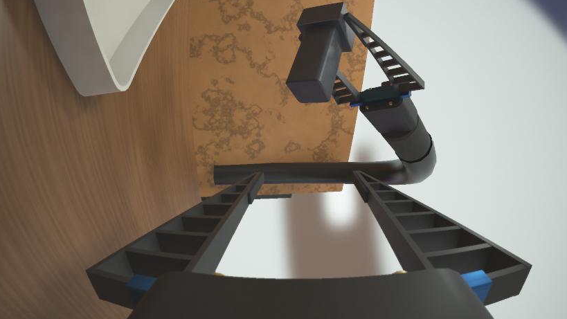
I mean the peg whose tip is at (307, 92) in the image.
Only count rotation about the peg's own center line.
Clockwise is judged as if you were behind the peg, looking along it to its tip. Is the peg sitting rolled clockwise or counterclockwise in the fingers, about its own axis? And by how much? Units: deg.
counterclockwise, 17 degrees
